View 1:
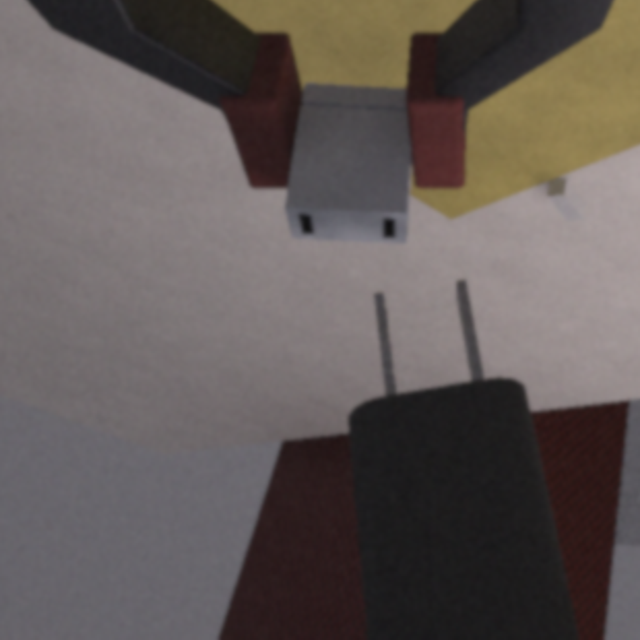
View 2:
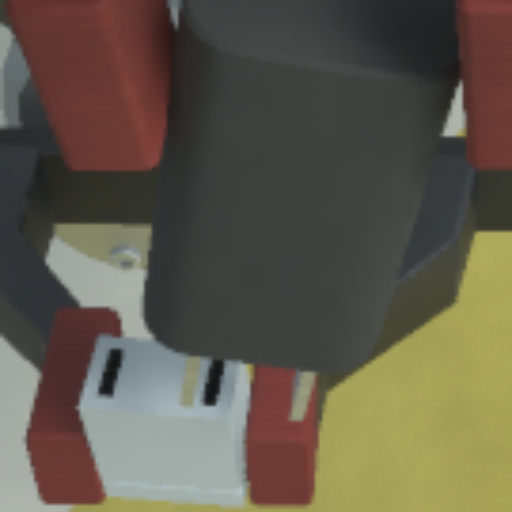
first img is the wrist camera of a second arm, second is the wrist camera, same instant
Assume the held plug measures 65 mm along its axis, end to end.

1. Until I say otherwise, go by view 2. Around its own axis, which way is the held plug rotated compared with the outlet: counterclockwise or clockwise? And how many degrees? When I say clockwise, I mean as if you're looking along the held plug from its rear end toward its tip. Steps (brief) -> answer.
Across its tip, its midline runs from (182, 384) to (304, 400)
Matched to the outlet, that would run from (183, 381) to (304, 403)
So it's rolled about 3° counterclockwise
So: counterclockwise, 3°

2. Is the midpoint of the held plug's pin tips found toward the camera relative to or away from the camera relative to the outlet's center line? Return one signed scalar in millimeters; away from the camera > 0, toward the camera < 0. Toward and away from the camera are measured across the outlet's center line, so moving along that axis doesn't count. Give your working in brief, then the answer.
View 2: tip at (244, 392), outlet at (162, 377)
View 1: tip at (420, 293), outlet at (347, 226)
Let g be the gap along the axis, d the offset away from view 2's camera, and s the offset to the right in view 2
s ≈ 9.0 mm
In view 2 it looks -4.2 mm out along the axis: 0.53 g + 0.85 d - 0.04 s = -4.2
In view 1 it looks 9.4 mm out along the axis: 0.89 g - 0.41 d - 0.2 s = 9.4
Solving: g = 8.2 mm, d = -9.6 mm
So: -9.6

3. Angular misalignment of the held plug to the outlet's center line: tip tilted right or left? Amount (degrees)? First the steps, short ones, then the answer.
Tip at (244, 392)
50 mm back along its center line: (306, 109)
If it were straight, that would be at (201, 118)
The difference has a component of 105.2 px right
At about 10.82 px/mm, that's 105.2 / 10.82 = 9.7 mm
Its rear end leans asin(9.7 / 50) = 11° that way, so its tip points left
So: left, 11°

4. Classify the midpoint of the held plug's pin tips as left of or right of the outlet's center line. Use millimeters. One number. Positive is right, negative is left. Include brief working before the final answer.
Tip at (244, 392), outlet at (162, 377)
Gap along the axis ≈ 8.2 mm
Pushed straight in, it lands at (249, 426)
Its miss has a component of 76.2 px right
Scale that way ≈ 8.45 px/mm
Offset = 76.2 / 8.45 = 9.0 mm
So: 9.0
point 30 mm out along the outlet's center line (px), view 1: (325, 423)
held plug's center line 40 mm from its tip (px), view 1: (463, 573)
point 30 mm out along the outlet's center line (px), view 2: (129, 234)
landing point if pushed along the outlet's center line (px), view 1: (423, 246)

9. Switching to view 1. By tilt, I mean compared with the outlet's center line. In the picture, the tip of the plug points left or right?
left

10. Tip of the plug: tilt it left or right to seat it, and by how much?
Right by 11°
